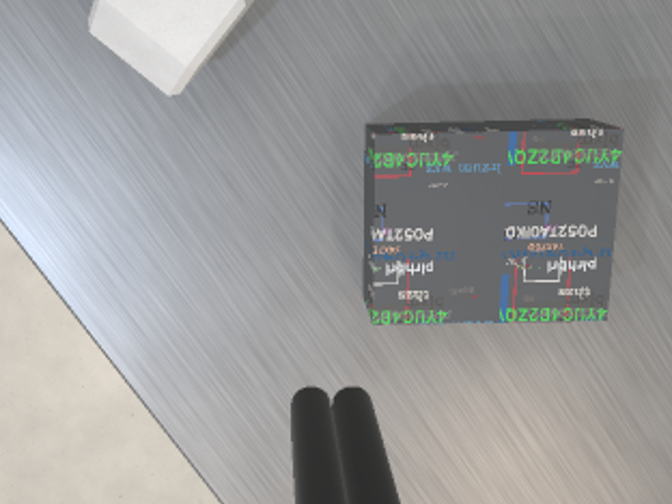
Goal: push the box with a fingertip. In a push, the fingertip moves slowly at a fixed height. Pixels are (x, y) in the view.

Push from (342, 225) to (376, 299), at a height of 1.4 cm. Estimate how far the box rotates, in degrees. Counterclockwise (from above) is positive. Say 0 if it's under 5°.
11
